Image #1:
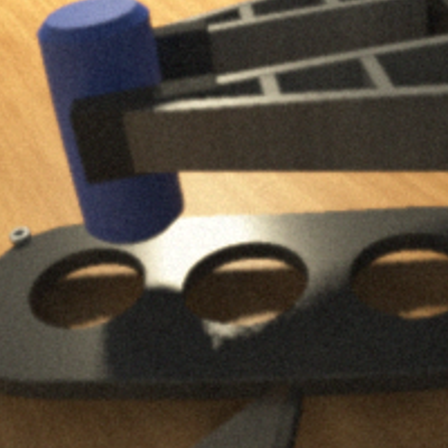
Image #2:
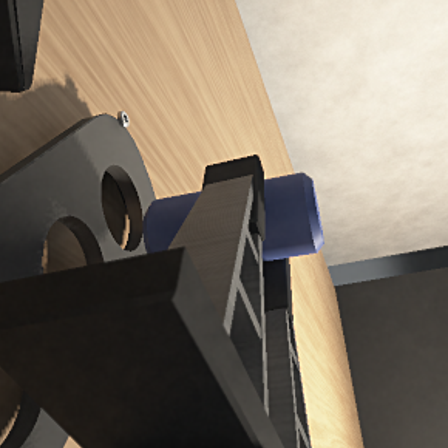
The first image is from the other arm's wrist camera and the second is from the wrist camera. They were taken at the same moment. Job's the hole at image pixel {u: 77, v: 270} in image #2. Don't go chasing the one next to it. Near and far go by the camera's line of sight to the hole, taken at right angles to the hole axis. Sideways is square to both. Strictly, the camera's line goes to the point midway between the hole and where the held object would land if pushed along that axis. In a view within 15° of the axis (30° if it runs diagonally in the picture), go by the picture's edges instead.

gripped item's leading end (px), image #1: [136, 221]
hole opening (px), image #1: [244, 280]
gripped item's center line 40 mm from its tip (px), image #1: [93, 25]
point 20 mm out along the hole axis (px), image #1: [228, 194]
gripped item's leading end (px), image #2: [155, 238]
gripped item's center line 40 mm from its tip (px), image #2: [307, 212]
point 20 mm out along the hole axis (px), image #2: [160, 254]
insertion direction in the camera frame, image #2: [-0.96, 0.20, 0.21]
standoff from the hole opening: 0.0110 m
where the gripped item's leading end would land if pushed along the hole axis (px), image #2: [117, 246]
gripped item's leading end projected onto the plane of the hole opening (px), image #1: [148, 265]

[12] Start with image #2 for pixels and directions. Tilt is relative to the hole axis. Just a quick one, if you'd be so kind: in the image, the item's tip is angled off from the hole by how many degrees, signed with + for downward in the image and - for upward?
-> -2°

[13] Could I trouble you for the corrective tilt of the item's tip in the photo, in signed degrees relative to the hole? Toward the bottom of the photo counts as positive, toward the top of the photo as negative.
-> +2°

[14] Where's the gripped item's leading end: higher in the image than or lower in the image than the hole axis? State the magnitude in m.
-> higher, 0.0039 m

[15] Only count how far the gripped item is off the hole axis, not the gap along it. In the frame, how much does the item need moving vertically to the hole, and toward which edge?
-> 3.9 mm, toward the bottom edge

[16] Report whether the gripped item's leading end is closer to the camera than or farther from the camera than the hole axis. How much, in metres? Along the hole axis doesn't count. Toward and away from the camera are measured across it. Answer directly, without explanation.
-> farther, 0.0209 m

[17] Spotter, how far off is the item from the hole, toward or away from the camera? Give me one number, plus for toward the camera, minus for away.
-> -20.9 mm

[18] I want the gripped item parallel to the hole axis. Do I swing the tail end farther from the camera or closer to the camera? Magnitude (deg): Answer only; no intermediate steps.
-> closer, 1°

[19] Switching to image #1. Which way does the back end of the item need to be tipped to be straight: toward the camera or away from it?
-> The back end needs to be tipped toward the camera.

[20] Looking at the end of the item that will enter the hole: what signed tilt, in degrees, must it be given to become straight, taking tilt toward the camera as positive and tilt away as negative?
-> -2°
